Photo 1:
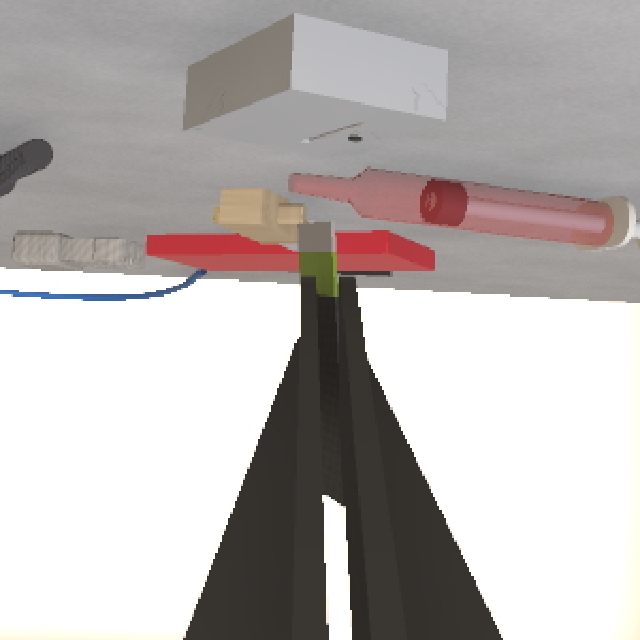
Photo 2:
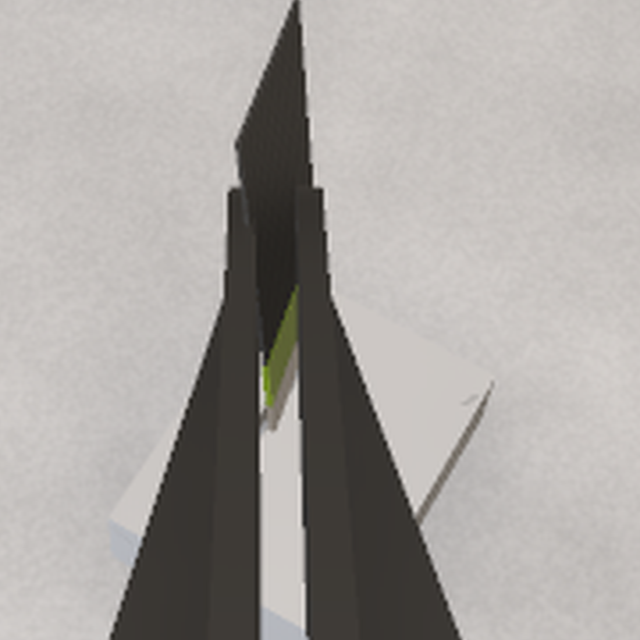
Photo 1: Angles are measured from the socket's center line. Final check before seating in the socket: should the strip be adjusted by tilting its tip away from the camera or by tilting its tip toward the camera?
It should be adjusted by tilting its tip 8° away from the camera.
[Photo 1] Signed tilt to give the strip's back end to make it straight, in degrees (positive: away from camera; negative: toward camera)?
-8°
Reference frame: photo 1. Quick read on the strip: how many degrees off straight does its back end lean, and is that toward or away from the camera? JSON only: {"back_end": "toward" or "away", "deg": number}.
{"back_end": "away", "deg": 8}
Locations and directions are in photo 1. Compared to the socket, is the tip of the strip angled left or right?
Left.
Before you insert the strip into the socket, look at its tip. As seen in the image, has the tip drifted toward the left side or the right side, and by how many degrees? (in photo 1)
The left side, 6 degrees
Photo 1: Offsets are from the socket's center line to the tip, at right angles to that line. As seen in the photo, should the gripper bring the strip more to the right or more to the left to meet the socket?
It should bring it more to the right.
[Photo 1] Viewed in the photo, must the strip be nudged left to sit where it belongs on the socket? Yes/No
No
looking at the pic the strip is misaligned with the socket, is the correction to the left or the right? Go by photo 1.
to the right
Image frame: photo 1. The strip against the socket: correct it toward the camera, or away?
away
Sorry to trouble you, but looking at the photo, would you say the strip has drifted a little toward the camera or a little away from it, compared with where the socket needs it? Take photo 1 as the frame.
toward
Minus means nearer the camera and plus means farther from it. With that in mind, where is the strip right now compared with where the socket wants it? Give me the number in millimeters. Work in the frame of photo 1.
-1.1 mm
